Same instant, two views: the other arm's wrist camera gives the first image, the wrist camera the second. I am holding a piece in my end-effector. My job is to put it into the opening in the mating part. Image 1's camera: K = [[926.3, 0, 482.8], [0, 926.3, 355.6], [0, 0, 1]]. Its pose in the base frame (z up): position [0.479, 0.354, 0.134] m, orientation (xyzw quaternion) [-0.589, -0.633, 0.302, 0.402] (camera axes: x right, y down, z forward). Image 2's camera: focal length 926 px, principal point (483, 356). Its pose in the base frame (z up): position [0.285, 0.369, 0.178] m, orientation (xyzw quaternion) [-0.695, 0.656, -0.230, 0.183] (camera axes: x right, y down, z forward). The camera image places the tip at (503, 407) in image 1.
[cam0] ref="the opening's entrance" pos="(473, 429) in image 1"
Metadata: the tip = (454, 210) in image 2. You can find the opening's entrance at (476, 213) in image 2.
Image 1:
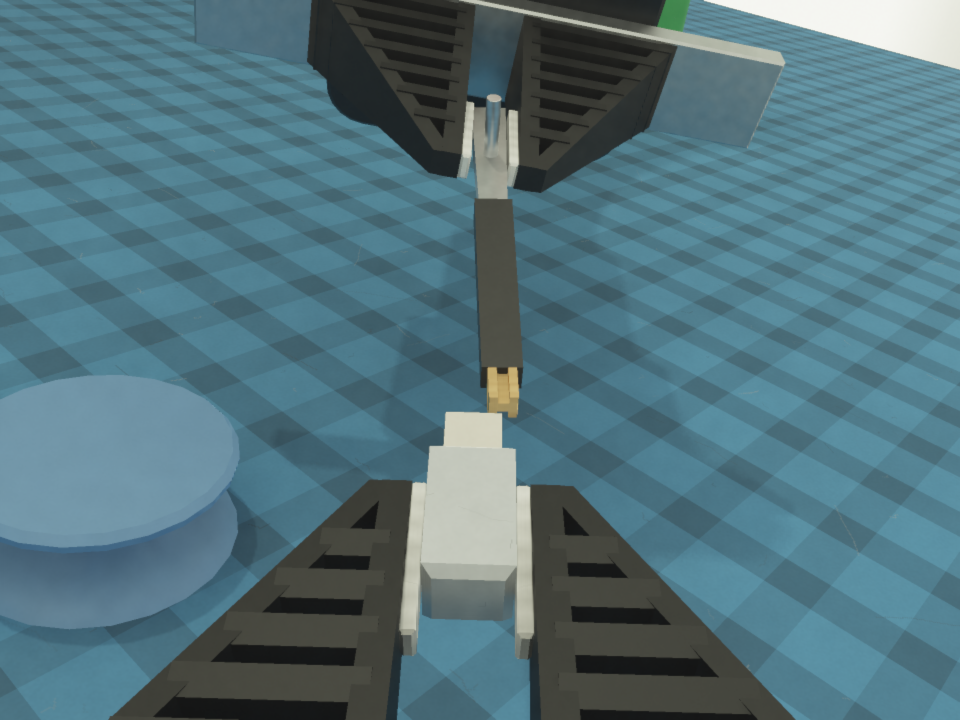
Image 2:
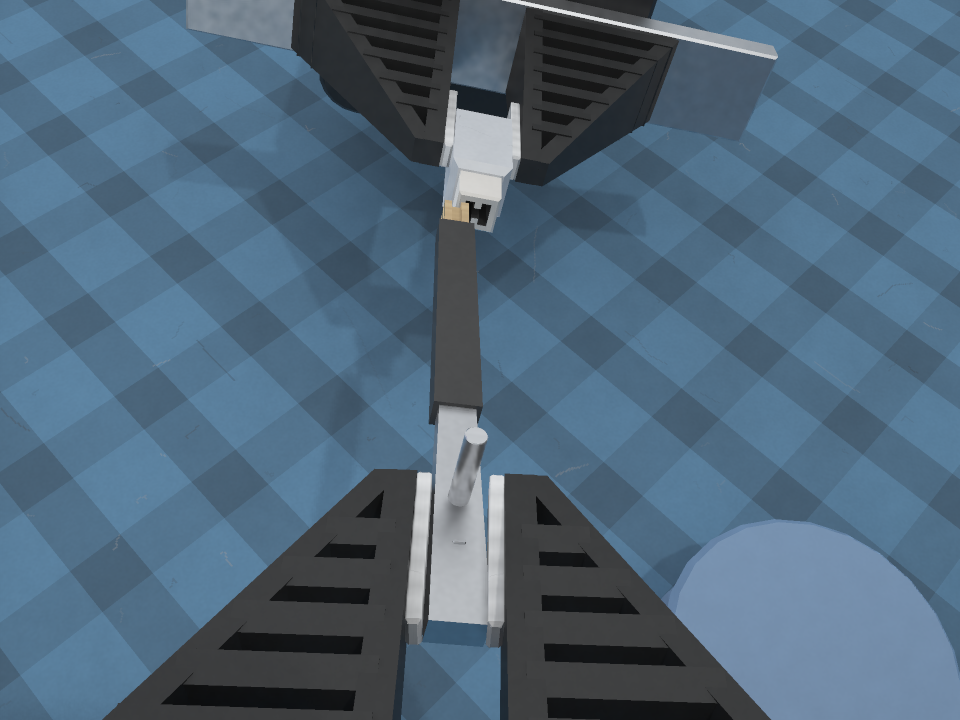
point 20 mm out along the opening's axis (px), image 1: (476, 322)
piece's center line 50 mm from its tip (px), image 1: (491, 184)
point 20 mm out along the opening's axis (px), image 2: (473, 294)
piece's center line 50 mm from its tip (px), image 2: (455, 461)
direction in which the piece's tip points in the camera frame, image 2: [-0.02, -0.69, 0.73]
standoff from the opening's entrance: 2.5 mm
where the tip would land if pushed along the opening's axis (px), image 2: (455, 201)
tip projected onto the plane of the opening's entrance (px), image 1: (503, 422)
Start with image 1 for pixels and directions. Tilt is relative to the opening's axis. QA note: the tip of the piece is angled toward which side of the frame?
Right
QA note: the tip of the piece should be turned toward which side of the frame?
Left
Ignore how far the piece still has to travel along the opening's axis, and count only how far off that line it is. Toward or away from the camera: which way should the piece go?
Away from the camera
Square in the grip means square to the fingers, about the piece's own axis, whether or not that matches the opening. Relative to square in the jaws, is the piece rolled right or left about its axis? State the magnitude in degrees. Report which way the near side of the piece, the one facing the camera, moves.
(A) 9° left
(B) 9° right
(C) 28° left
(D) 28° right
A
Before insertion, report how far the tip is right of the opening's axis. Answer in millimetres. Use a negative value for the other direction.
3.6
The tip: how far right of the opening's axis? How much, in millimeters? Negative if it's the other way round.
3.6
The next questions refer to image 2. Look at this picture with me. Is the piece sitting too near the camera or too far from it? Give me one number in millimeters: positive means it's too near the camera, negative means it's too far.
+2.0 mm
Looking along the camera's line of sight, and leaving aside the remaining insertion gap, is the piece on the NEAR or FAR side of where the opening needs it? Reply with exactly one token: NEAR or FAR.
NEAR
